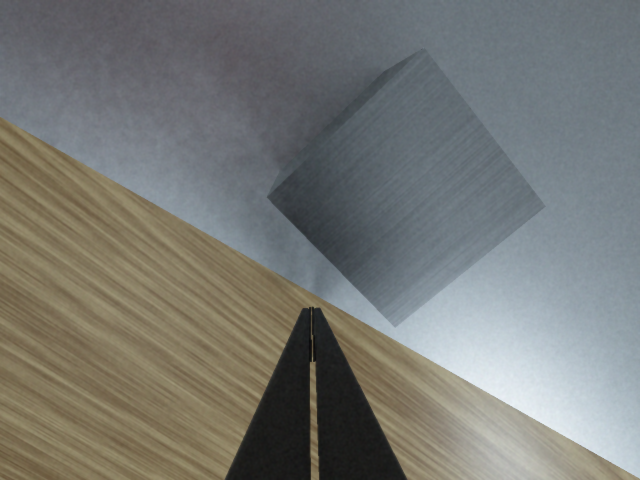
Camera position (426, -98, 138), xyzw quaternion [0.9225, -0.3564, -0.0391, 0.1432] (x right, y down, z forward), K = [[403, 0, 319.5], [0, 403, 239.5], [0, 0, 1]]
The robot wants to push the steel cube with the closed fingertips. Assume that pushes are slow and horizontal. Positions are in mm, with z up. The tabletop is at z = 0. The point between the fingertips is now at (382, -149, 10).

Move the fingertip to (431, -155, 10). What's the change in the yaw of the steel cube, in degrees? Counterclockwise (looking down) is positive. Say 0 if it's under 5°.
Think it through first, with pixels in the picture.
The push goes from (311, 317) to (431, 237).
In the picture, it goes mostly right.
The center of mass is at (388, 185). Projected to the push's height, it's at (380, 178).
The push's line passes below the center of mass.
Pushing right, below the center of mass, turns it counterclockwise.
Answer: 43
